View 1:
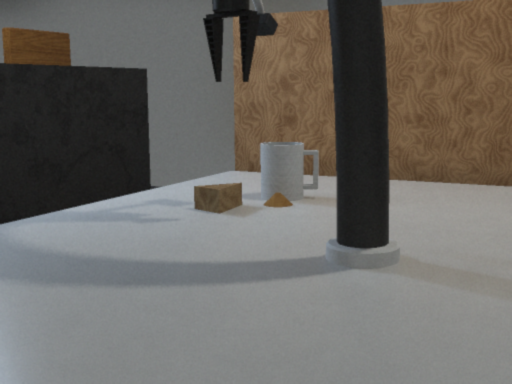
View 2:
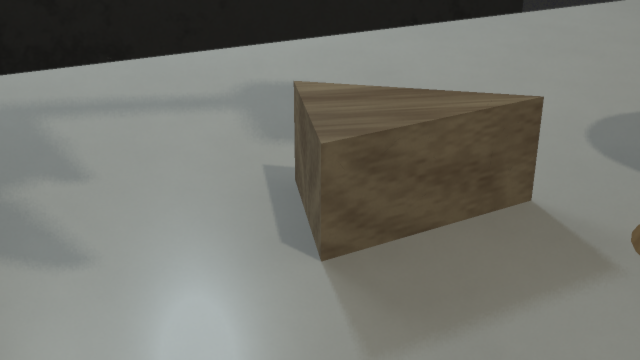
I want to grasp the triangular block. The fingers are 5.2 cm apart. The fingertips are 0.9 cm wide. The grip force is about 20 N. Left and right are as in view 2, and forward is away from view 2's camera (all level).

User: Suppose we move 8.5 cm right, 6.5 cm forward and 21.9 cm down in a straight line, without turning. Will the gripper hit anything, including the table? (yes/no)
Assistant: yes
